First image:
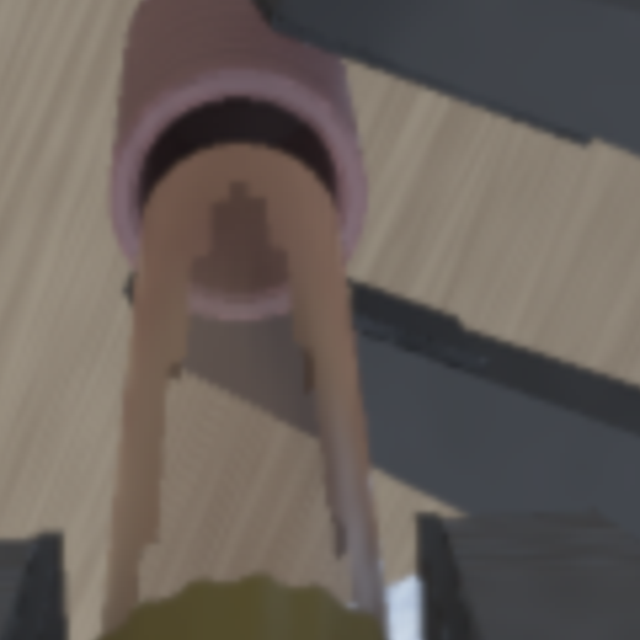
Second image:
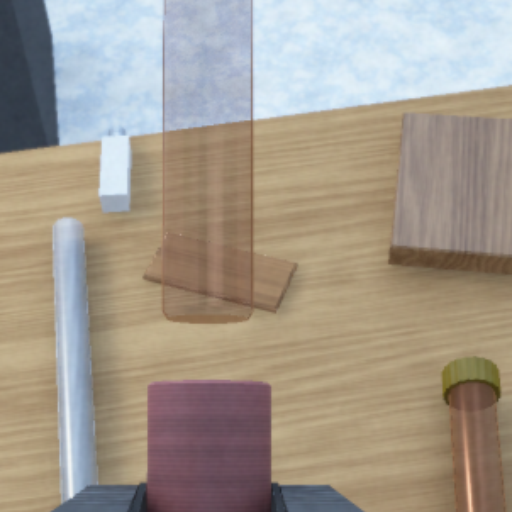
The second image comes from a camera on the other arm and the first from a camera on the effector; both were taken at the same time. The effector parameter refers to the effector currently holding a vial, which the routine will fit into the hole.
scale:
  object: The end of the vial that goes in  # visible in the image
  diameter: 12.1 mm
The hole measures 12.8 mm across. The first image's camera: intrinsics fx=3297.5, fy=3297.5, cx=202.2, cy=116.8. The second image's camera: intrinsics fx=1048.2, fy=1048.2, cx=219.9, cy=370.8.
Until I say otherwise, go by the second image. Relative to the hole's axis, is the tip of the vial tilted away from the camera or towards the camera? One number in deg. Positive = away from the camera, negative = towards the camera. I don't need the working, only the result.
0
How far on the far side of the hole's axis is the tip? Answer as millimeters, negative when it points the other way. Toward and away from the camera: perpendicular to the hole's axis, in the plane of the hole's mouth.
-0.1
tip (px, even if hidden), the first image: (240, 238)
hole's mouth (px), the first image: (238, 197)
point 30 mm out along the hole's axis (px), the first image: (243, 340)
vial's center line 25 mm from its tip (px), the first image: (241, 364)
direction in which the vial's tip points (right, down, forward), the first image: [0.01, -0.23, 0.97]
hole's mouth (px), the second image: (209, 383)
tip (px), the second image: (207, 319)
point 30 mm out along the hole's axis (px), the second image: (210, 159)
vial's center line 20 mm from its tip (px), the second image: (207, 170)
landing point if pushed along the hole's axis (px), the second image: (207, 383)
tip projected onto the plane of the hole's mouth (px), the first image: (238, 202)
